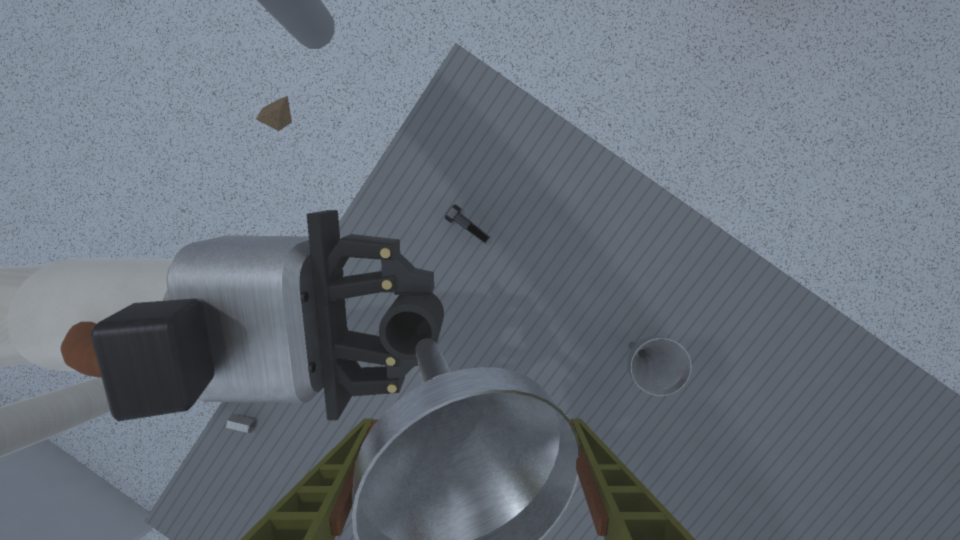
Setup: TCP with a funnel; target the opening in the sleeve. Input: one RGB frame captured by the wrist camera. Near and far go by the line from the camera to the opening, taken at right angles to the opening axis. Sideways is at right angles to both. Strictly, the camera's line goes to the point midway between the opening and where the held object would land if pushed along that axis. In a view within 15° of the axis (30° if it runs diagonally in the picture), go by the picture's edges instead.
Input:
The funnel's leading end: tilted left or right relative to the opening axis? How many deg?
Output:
Left, 17°

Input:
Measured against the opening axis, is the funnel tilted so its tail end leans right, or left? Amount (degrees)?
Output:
Right, 17°

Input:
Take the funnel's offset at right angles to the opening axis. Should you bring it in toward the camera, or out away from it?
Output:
In toward the camera

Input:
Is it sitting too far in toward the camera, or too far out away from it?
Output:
Too far out away from it

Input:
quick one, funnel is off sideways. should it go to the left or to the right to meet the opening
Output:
to the left

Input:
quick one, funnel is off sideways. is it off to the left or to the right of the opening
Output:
to the right

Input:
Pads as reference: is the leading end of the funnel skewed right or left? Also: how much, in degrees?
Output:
Left, 17°
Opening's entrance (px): (408, 333)
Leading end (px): (426, 348)
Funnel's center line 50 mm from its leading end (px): (452, 422)
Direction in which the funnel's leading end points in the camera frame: [-0.30, -0.27, 0.92]
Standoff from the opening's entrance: 3.8 mm
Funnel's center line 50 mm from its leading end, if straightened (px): (403, 420)
